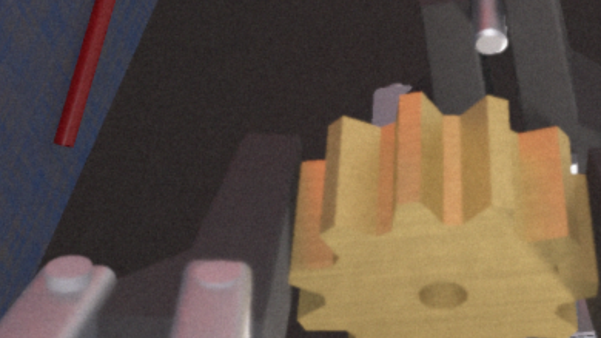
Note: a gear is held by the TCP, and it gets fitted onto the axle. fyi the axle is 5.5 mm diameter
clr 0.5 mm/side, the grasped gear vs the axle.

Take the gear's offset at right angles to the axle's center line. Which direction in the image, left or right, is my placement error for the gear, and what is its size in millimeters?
Left, 7.8 mm

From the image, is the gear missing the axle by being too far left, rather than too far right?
Yes

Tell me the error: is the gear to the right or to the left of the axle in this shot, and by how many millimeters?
To the left, 7.8 millimeters
